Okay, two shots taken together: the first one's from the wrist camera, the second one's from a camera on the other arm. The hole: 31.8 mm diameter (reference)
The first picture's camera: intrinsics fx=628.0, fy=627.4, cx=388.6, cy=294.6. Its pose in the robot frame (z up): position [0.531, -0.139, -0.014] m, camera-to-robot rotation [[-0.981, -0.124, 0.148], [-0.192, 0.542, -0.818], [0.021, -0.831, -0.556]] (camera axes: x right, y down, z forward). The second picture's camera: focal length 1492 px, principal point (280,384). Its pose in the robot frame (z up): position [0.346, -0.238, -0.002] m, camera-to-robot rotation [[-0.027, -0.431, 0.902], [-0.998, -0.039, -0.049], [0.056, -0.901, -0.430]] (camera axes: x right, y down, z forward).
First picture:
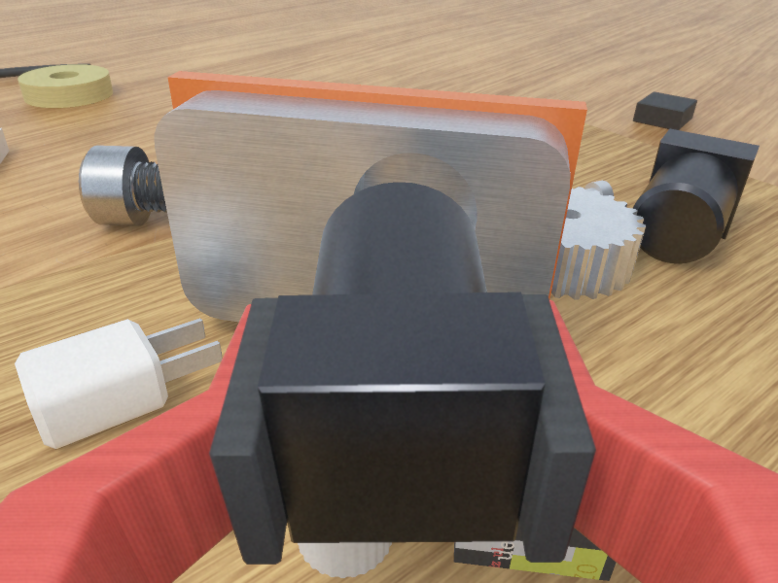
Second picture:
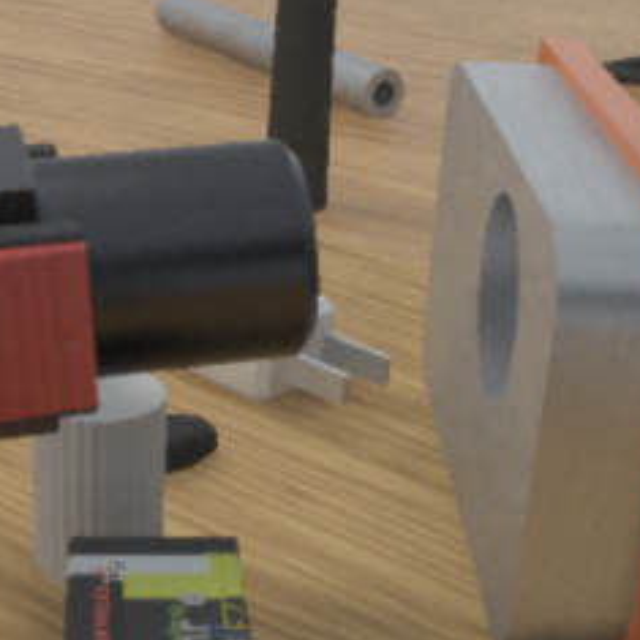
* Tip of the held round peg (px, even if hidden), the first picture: (398,246)
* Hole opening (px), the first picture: (413,213)
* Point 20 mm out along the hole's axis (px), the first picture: (399,252)
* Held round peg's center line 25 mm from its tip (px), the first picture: (400,326)
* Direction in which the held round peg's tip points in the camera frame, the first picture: [0.00, -0.62, 0.79]
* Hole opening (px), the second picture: (496,298)
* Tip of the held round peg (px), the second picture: (296,246)
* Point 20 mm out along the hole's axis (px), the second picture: (363,293)
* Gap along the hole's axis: 30.4 mm
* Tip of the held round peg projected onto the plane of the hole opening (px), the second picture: (504,255)
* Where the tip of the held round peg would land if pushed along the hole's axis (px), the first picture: (421,186)
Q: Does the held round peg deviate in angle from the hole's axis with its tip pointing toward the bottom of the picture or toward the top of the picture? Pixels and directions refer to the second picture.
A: Up
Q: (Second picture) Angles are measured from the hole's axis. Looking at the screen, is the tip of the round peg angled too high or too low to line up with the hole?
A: Too high
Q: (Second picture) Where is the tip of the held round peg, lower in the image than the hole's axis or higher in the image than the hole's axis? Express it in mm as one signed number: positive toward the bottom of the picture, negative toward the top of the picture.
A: -6.3
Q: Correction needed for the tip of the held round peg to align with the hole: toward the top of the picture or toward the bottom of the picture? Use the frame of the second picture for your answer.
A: Down
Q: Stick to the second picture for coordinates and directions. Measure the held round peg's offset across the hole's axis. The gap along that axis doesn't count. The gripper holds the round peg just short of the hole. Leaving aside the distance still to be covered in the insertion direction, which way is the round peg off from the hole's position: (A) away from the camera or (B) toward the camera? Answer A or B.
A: B
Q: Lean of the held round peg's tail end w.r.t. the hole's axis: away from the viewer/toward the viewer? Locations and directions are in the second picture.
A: Toward
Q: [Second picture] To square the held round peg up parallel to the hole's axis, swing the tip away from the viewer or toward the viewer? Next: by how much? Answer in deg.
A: 9° toward
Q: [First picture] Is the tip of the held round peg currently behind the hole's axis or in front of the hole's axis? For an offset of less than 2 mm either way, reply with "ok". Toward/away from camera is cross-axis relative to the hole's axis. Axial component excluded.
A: In front
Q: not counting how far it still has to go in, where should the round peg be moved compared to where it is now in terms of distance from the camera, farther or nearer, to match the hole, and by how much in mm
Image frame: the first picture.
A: farther, 7.6 mm
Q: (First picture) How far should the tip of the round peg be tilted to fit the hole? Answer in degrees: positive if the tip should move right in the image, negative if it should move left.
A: +12°
